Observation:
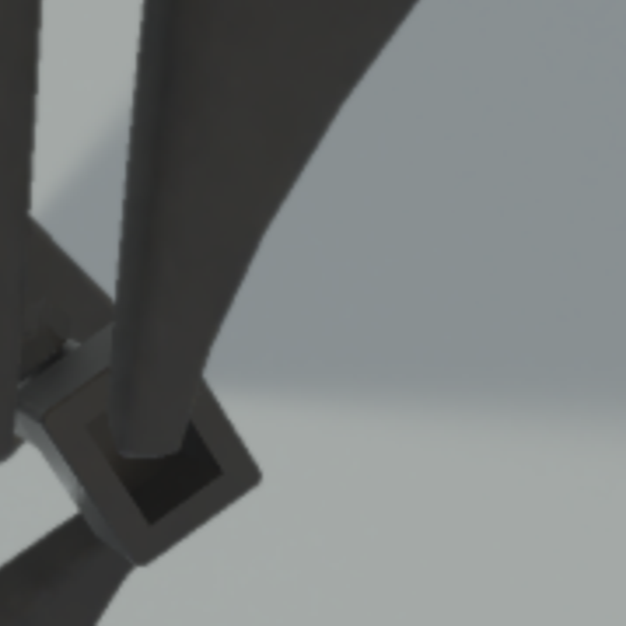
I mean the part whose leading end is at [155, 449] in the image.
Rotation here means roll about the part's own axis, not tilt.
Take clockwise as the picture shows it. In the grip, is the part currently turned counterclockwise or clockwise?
clockwise

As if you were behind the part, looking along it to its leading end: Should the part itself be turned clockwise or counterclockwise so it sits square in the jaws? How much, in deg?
clockwise, 12°

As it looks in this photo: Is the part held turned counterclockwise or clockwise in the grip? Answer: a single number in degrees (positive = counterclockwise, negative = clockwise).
-12

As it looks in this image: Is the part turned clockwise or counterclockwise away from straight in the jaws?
clockwise
